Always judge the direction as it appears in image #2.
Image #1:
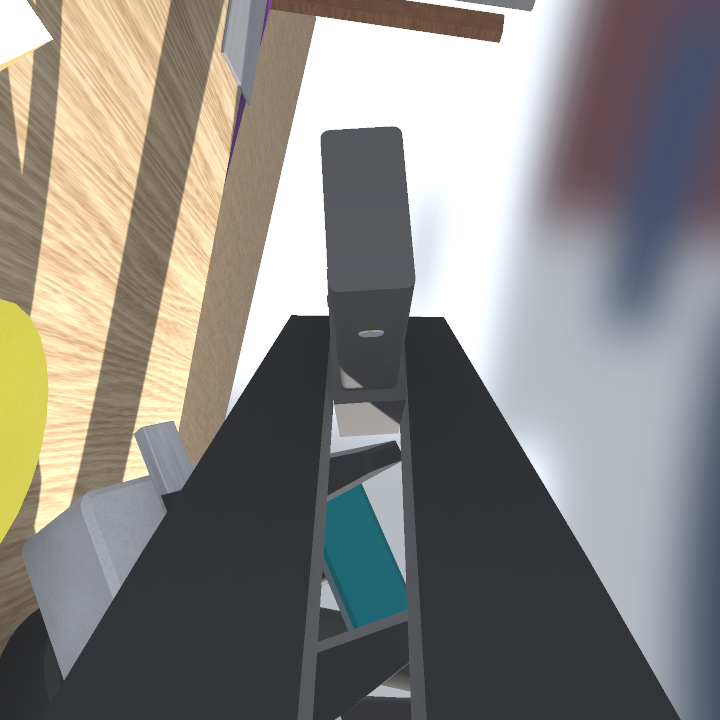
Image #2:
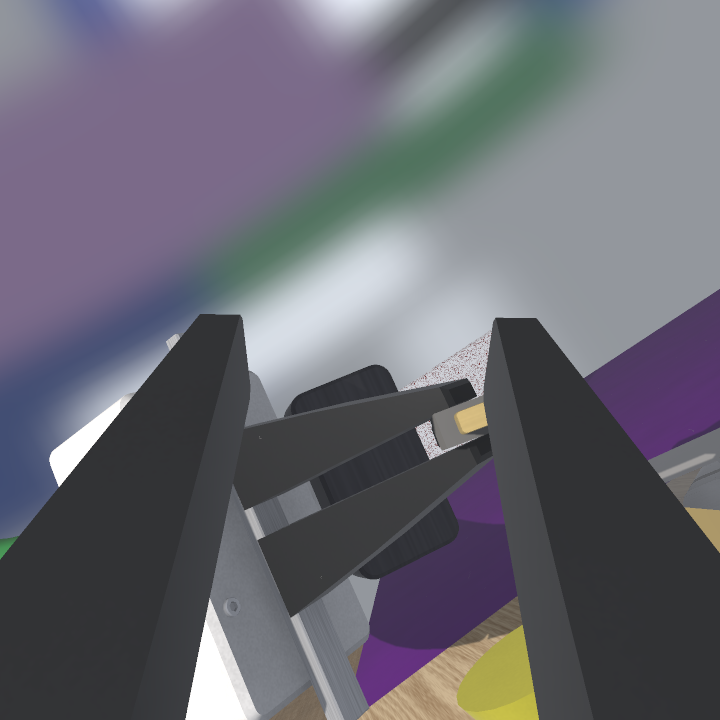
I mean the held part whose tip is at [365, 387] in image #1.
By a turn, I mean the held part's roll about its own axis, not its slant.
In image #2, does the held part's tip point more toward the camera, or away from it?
Toward
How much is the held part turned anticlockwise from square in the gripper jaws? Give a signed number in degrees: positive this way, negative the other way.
-4
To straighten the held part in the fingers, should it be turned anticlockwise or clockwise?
Anticlockwise
